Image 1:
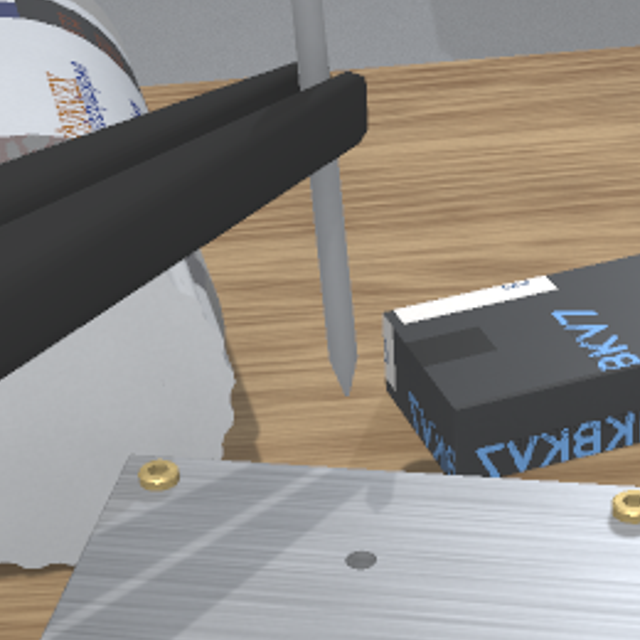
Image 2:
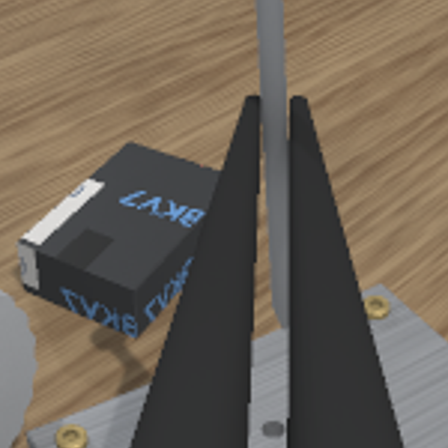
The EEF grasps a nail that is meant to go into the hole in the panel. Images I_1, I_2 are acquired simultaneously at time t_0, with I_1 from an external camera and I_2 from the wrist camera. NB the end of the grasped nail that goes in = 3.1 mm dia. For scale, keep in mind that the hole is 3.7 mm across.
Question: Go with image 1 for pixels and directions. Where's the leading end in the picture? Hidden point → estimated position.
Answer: [347, 395]
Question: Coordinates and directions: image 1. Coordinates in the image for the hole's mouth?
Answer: [360, 560]
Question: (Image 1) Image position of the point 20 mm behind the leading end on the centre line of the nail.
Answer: [330, 229]
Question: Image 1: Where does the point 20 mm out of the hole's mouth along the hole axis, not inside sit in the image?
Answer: [352, 415]
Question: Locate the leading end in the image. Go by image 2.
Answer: [284, 329]
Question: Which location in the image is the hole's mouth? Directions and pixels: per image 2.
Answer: [273, 429]
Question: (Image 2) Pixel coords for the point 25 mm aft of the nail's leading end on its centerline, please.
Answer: [277, 188]
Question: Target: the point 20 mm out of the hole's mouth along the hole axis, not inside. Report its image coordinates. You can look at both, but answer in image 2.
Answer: [276, 340]
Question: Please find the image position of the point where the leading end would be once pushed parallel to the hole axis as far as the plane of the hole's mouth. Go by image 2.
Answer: [280, 437]
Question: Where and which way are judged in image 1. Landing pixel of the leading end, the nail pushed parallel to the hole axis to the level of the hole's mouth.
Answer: [358, 569]
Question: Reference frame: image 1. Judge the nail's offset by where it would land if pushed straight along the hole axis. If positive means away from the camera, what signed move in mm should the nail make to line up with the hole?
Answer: +1.9 mm
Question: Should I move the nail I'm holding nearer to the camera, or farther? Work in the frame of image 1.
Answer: I should move it farther.
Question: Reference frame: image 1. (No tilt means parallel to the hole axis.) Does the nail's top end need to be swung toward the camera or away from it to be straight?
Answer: The top end needs to be swung toward the camera.
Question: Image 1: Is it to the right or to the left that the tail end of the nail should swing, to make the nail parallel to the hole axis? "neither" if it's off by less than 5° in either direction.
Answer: neither
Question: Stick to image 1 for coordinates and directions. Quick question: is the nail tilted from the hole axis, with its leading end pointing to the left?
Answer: no
